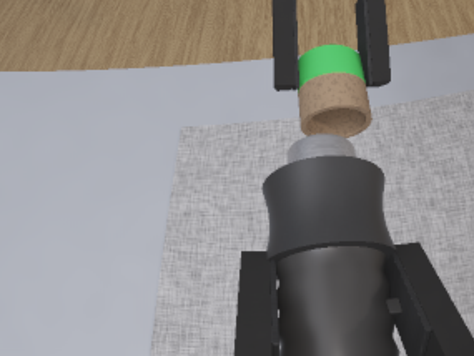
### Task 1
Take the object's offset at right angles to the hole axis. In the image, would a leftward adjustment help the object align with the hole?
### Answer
No
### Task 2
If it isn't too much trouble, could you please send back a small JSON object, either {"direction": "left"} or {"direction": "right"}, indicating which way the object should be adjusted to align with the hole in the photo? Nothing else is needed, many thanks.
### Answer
{"direction": "right"}
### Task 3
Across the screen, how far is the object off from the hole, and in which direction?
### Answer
5.4 mm to the left
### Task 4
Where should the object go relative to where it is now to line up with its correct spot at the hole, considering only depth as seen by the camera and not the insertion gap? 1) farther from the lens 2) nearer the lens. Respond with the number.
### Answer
1
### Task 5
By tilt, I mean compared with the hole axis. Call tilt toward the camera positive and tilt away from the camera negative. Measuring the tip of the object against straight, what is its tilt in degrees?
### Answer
-7°
